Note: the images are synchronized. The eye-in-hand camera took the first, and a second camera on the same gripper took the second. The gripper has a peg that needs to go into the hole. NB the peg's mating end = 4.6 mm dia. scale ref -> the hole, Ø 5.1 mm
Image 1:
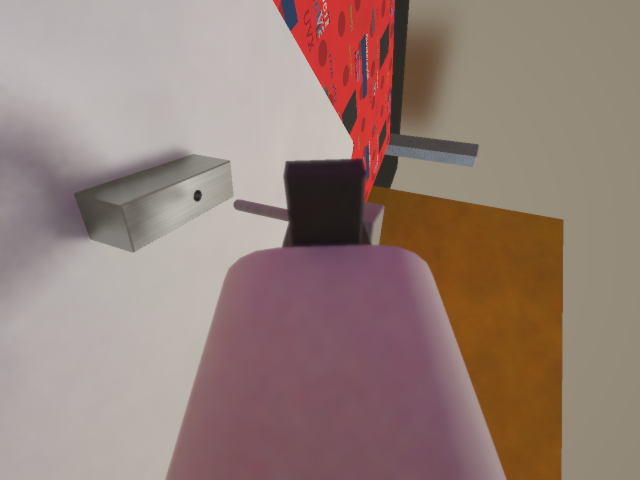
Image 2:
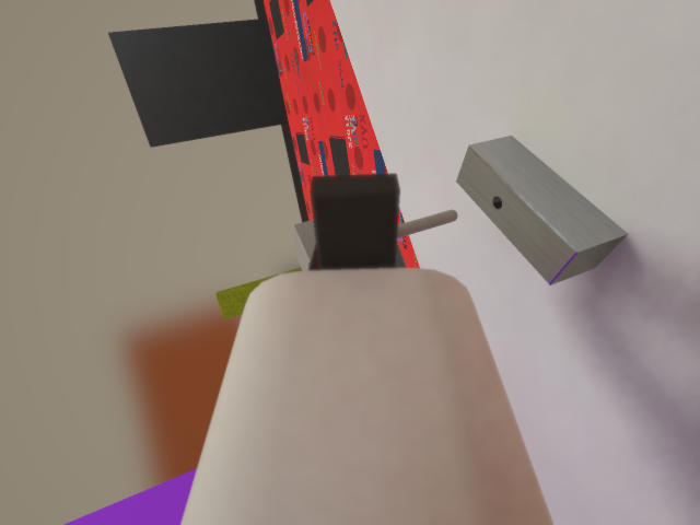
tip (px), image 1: (234,203)
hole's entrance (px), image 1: (197,195)
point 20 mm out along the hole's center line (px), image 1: (237,204)
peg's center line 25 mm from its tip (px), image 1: (288,215)
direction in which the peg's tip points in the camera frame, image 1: [-0.93, -0.22, 0.31]
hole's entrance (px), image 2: (497,202)
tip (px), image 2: (456,214)
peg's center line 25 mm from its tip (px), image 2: (396,231)
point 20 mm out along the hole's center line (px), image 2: (453,215)
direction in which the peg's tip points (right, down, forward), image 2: [0.92, -0.28, 0.27]
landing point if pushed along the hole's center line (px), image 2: (497,202)
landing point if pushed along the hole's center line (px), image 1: (197,195)

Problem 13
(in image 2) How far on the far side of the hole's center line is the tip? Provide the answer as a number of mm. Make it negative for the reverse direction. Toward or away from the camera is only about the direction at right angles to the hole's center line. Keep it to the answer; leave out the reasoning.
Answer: 0.1

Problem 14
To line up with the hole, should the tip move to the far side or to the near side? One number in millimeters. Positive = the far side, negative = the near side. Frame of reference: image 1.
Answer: -0.1
